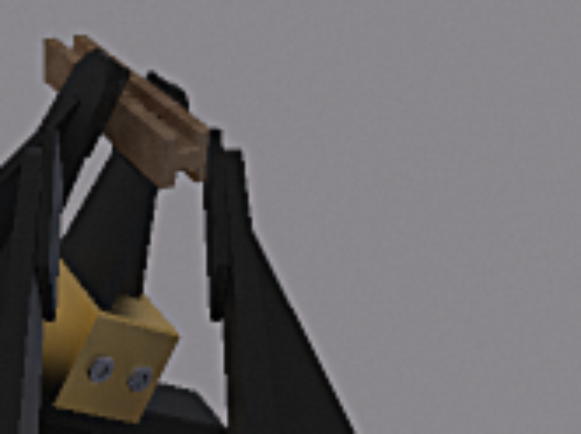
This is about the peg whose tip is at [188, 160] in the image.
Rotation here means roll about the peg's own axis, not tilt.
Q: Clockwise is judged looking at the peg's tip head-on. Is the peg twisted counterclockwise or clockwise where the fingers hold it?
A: Counterclockwise
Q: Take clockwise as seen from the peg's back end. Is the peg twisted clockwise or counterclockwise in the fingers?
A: Clockwise
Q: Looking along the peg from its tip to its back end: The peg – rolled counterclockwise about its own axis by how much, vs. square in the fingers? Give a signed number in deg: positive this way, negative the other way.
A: 27
